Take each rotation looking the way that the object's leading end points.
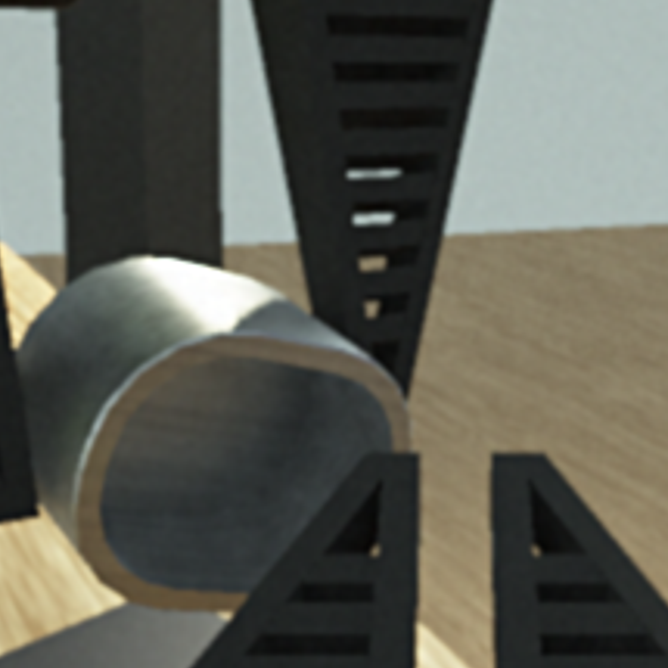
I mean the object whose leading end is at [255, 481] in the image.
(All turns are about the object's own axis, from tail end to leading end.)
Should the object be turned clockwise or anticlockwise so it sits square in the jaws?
clockwise
